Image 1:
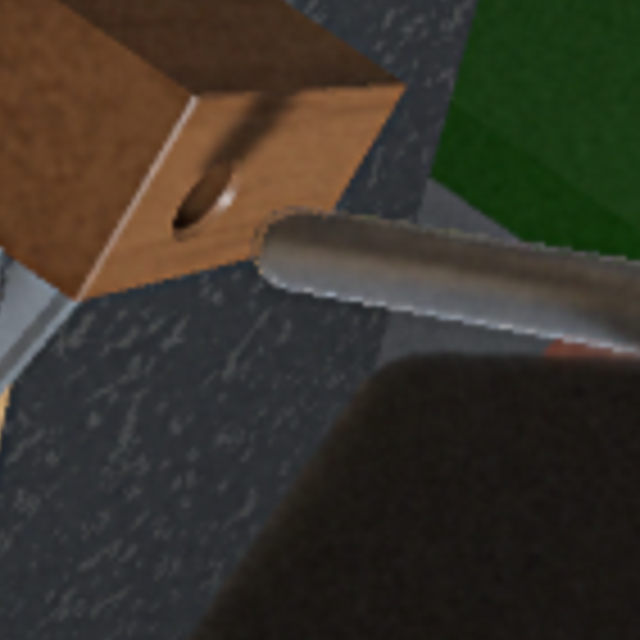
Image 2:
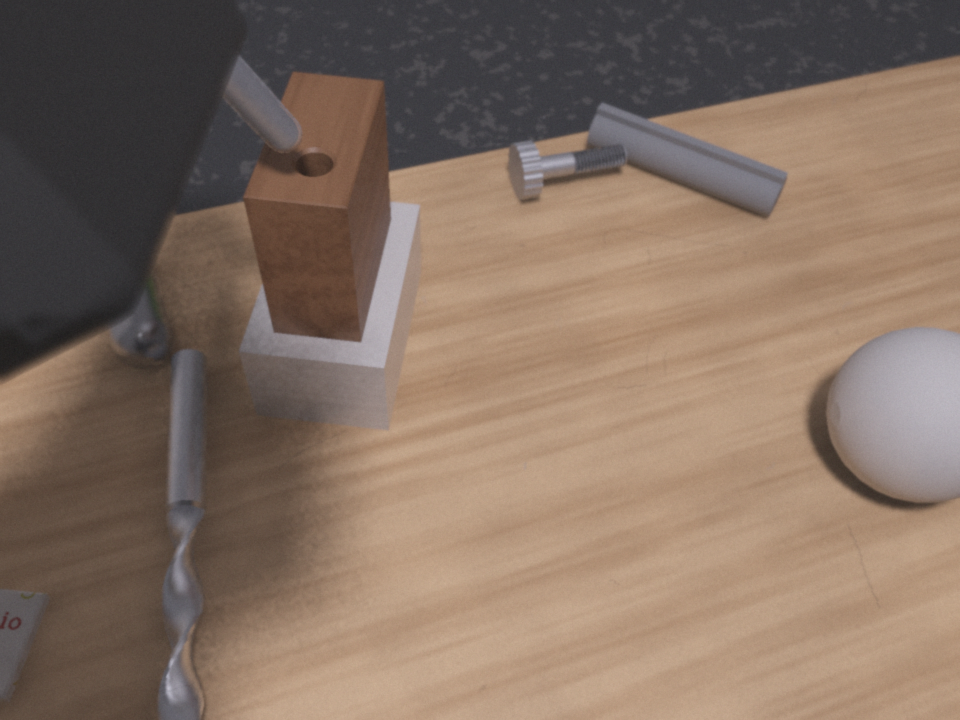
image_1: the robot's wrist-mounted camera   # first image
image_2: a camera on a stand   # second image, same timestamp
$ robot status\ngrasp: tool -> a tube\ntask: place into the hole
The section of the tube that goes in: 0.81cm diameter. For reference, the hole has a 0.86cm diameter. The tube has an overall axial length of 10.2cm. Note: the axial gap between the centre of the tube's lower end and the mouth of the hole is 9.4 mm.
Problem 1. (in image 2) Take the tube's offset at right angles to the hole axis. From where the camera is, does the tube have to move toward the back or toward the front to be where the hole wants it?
back
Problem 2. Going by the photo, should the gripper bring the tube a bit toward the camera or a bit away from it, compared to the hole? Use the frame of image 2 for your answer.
A bit away from the camera, 5.1 mm.
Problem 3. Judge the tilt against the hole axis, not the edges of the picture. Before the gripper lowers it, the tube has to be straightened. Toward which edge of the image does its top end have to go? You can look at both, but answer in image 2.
Right
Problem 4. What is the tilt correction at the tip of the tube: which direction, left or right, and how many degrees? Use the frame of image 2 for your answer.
Left, 28.2°
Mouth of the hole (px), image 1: (208, 199)
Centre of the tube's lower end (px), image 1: (261, 241)
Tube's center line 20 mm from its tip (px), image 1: (439, 272)
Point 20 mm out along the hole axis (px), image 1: (366, 309)
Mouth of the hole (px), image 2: (314, 161)
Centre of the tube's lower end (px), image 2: (294, 145)
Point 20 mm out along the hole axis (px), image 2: (303, 87)
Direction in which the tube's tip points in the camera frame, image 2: [0.42, 0.45, 0.79]
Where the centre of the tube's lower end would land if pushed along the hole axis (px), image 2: (299, 178)
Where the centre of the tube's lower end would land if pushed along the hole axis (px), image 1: (185, 188)
